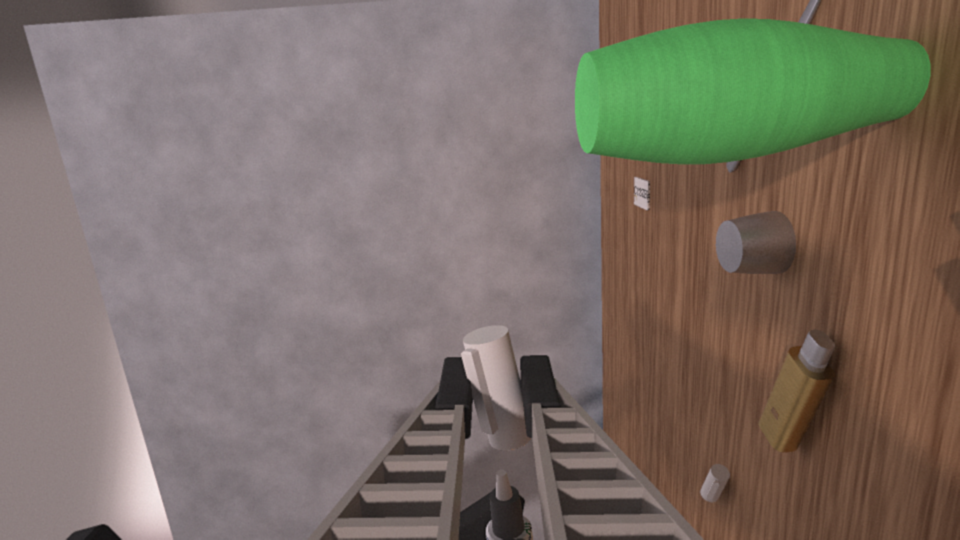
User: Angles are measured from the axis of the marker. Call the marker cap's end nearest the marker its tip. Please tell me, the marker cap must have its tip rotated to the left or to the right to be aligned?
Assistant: To the left.

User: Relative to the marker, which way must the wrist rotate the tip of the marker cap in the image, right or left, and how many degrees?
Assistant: Left, 6 degrees

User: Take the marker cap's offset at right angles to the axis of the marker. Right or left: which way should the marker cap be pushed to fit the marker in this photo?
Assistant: It should be pushed to the left.

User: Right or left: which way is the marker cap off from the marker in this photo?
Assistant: It's off to the right.

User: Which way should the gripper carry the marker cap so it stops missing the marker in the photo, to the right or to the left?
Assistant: It should carry it to the left.

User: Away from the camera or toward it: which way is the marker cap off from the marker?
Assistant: away

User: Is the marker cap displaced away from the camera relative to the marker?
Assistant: Yes

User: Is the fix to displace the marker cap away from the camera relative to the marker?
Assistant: No

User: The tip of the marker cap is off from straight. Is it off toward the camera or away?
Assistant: toward

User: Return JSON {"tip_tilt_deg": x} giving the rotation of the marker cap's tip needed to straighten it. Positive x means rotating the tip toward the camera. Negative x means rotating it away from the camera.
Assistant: {"tip_tilt_deg": -2}

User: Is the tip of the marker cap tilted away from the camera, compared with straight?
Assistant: No
